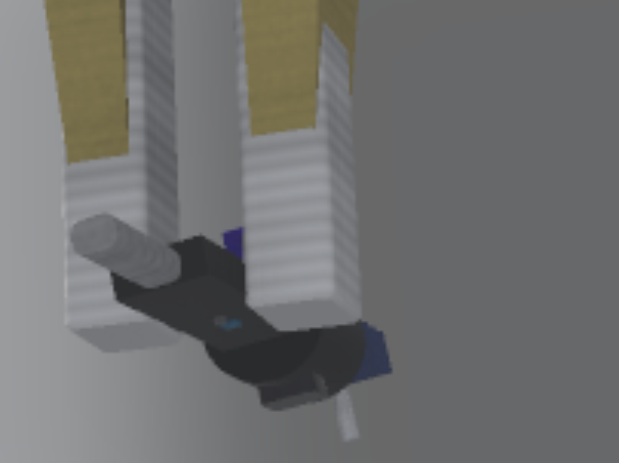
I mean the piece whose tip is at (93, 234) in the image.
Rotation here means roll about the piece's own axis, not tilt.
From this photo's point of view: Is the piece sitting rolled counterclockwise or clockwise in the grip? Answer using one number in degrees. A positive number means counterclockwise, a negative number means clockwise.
9
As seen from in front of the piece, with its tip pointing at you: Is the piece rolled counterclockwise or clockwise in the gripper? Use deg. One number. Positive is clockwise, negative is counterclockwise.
-9
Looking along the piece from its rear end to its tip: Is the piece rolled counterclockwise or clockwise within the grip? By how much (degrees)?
9° clockwise
